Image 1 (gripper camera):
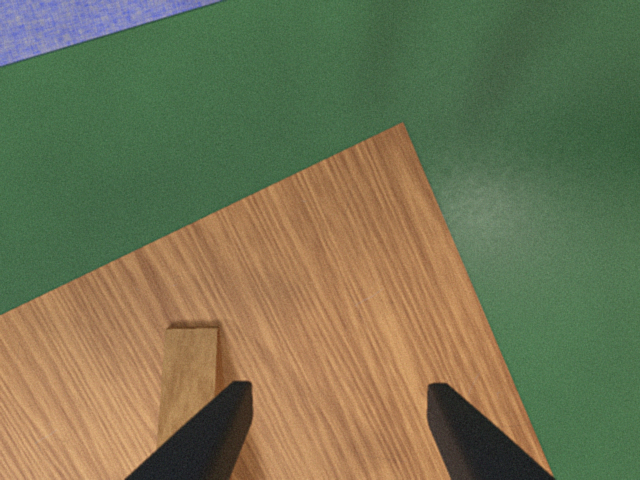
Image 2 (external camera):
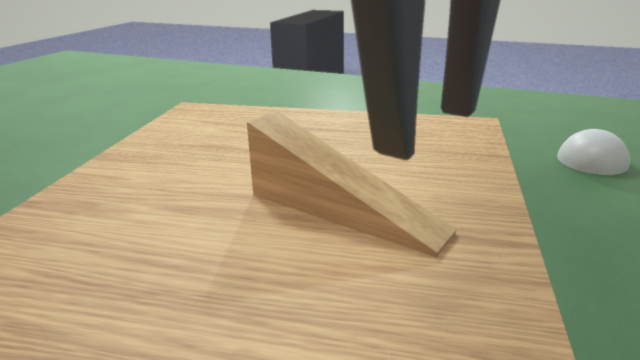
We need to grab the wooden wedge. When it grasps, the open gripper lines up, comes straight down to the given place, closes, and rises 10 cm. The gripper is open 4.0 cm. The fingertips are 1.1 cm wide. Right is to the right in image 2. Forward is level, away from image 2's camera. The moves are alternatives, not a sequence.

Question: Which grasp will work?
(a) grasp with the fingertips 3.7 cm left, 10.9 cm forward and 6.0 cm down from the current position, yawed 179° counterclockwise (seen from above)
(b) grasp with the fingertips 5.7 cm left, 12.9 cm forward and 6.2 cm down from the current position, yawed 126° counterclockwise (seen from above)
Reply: (a)
